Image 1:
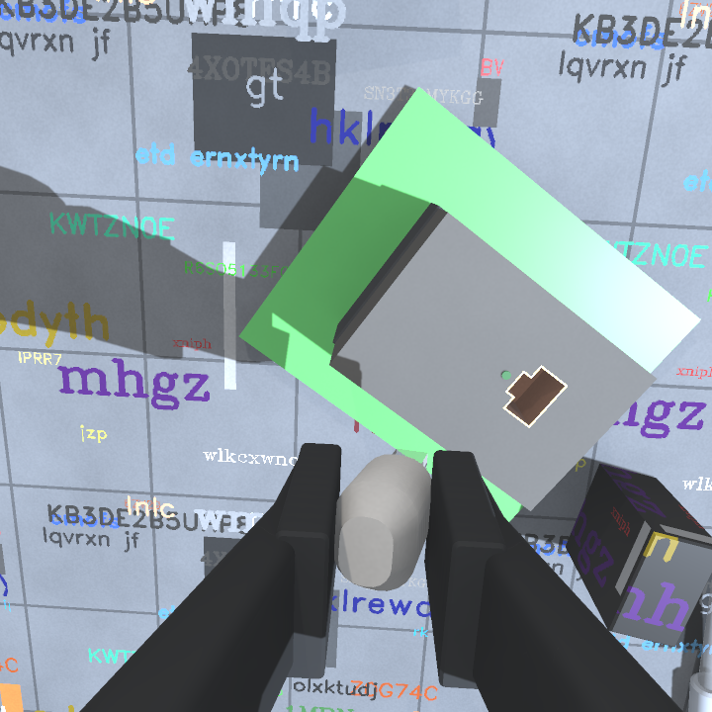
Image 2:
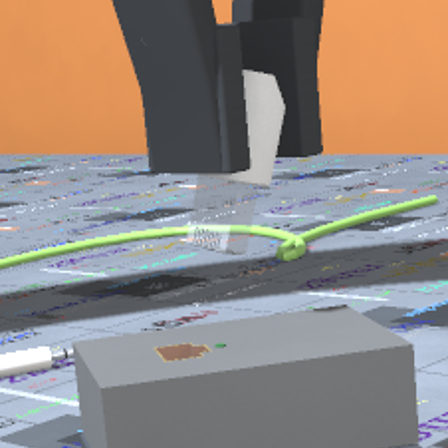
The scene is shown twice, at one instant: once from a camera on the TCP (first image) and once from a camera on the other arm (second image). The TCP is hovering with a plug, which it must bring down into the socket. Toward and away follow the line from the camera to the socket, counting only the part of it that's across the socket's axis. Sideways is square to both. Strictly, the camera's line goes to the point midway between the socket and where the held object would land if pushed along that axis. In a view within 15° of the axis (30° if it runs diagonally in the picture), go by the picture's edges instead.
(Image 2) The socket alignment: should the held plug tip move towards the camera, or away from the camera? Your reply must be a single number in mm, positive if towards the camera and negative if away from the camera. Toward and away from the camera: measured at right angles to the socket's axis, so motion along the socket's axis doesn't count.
29.8
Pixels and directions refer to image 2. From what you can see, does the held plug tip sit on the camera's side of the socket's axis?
No
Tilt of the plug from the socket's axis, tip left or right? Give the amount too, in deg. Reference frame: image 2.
16 degrees left
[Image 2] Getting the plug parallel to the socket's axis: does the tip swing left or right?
Right
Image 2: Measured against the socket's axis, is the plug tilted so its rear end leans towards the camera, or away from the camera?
Away
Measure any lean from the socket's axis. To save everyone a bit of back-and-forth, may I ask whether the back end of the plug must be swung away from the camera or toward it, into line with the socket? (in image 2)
Toward
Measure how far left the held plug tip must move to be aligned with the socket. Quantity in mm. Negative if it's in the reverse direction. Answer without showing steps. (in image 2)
9.5
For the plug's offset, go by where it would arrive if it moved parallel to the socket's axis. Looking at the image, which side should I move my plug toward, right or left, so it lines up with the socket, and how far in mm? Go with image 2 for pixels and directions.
Left, 9.5 mm
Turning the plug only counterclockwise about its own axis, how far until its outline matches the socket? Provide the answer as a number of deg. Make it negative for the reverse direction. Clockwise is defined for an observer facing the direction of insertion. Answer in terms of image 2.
-34
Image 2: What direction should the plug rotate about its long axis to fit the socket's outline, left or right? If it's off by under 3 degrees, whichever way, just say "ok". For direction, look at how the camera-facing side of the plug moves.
Left
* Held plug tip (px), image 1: (410, 477)
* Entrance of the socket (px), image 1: (535, 396)
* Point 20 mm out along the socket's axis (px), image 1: (560, 432)
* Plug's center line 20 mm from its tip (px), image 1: (390, 510)
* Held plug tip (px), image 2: (215, 249)
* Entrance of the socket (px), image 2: (178, 352)
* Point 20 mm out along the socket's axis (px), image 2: (168, 251)
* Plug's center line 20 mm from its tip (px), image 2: (233, 156)
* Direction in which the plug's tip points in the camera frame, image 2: [-0.18, 0.97, 0.16]
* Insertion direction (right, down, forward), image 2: [0.10, 0.97, 0.22]
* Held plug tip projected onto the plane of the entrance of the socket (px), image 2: (221, 316)
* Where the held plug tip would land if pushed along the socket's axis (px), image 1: (406, 447)
